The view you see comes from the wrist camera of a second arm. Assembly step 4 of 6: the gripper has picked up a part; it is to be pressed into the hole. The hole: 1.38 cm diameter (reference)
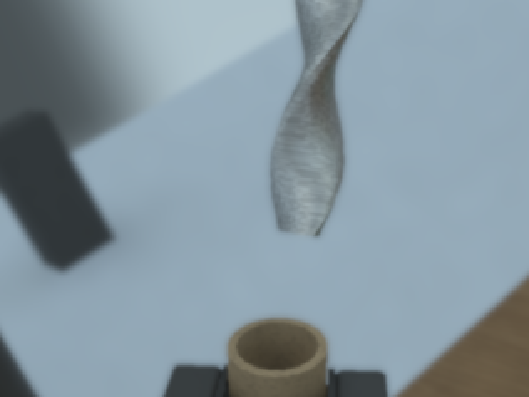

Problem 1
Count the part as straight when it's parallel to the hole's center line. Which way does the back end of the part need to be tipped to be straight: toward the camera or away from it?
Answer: The back end needs to be tipped toward the camera.

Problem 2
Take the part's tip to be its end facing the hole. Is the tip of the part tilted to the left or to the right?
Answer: The tip is tilted to the left.

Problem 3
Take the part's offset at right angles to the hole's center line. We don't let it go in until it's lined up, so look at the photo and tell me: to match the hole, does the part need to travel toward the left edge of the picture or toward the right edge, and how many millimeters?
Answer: Toward the left edge, 4 mm
